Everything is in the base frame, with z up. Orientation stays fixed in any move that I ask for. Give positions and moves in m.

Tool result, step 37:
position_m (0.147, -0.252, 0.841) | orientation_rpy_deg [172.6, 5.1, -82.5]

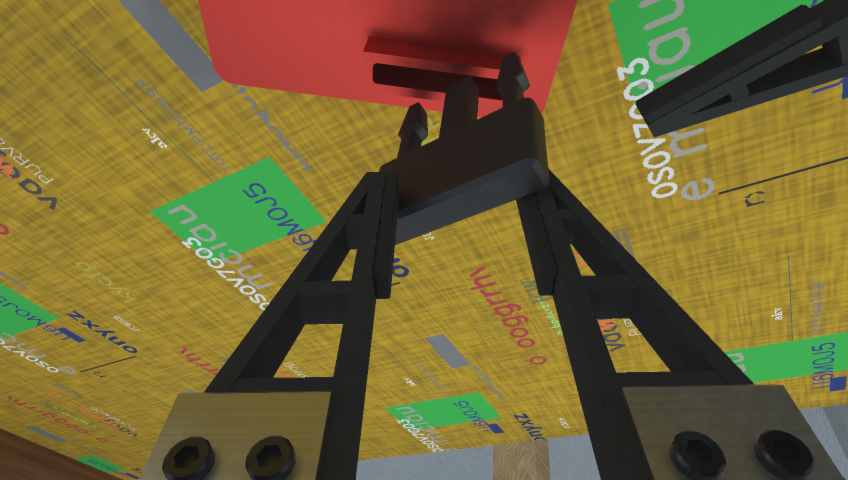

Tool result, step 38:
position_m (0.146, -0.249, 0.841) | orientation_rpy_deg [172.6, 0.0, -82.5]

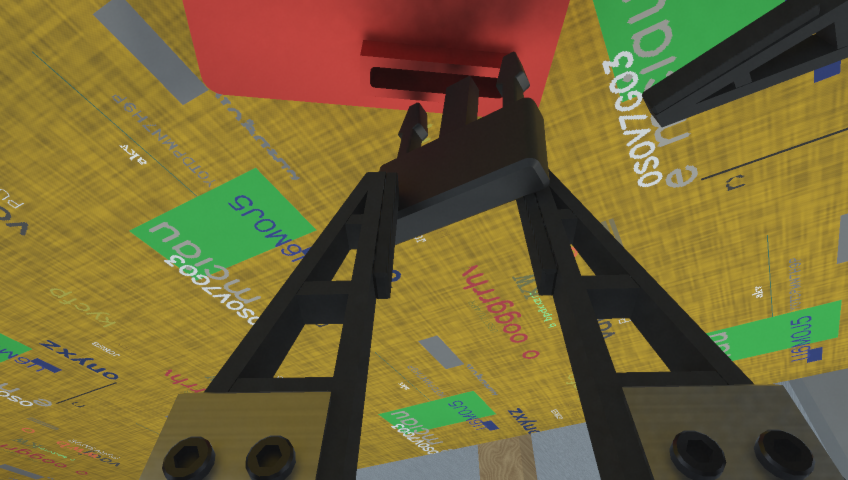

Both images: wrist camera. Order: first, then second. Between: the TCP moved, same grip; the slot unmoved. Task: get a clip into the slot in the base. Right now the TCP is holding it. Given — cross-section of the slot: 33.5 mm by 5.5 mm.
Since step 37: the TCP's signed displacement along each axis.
(-0.001, 0.003, 0.000)
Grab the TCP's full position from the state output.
(0.146, -0.249, 0.841)
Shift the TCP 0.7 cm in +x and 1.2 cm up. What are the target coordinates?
(0.153, -0.249, 0.853)
